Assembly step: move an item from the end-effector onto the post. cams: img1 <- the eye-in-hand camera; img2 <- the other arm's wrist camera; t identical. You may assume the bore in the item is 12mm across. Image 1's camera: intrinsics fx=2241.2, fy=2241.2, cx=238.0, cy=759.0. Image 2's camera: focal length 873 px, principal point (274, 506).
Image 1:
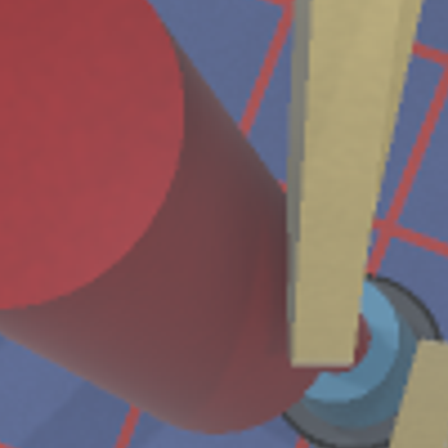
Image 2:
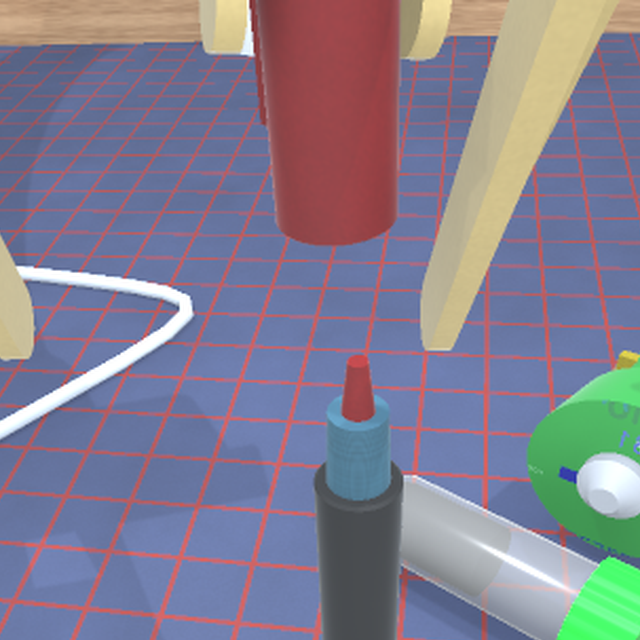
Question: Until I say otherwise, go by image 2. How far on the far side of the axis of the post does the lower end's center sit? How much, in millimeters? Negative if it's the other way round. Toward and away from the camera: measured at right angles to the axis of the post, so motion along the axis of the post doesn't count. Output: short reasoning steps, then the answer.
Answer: Lower end at (336, 217), post at (357, 361)
Gap along the axis ≈ 25.7 mm
Pushed straight on, it lands at (340, 377)
Its miss has a component of 16.2 px towards the camera
Scale that way ≈ 3.83 px/mm
Offset = 16.2 / 3.83 = 4.2 mm
=> -4.2
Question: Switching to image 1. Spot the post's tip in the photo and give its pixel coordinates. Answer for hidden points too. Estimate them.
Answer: (321, 319)
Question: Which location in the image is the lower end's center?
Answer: (218, 311)
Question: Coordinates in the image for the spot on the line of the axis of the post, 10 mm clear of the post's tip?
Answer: (305, 297)
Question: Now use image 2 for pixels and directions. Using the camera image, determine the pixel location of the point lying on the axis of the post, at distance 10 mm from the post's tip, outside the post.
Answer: (357, 304)
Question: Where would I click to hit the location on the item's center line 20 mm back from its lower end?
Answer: (330, 54)
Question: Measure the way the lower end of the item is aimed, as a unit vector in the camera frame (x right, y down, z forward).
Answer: [0.09, 0.71, 0.70]
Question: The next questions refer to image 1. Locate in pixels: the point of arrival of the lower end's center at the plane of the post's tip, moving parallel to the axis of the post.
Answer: (273, 364)
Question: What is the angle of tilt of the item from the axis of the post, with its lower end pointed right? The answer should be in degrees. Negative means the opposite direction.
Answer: 1
